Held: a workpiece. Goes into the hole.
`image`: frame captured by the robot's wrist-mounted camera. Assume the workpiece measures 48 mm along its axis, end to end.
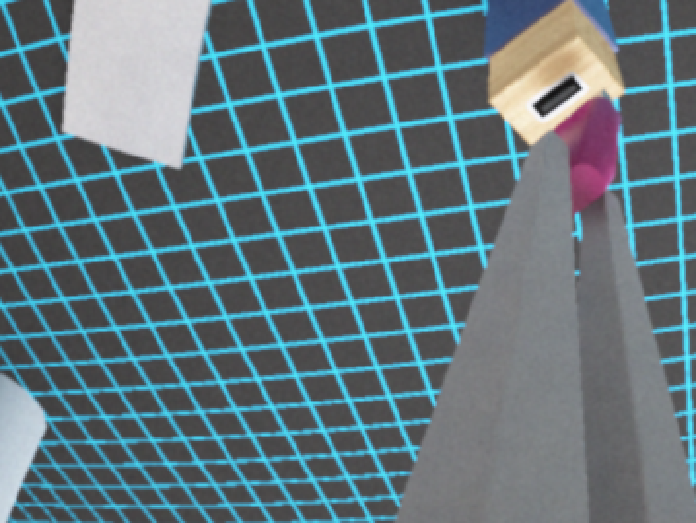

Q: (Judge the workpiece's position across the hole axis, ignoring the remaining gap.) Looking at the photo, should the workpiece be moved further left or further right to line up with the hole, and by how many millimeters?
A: Further left, 7 mm
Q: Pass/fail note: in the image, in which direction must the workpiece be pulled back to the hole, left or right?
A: Left
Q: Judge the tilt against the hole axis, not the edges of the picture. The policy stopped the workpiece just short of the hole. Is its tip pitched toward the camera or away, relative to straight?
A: Its tip is pitched away from the camera.
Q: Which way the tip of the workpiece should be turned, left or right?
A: It should be turned to the left.
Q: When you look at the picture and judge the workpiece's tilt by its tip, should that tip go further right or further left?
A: The tip should go further left.
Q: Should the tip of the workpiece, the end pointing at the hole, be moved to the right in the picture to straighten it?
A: No
